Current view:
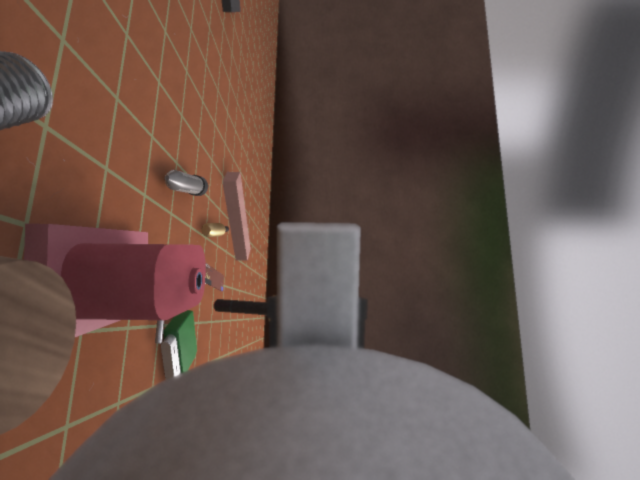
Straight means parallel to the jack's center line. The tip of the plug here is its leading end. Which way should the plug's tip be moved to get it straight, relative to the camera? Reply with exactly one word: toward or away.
toward
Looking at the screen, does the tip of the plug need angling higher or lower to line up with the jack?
Lower
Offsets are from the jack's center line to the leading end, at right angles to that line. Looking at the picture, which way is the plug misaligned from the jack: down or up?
Down
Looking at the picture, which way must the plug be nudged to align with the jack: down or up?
Up
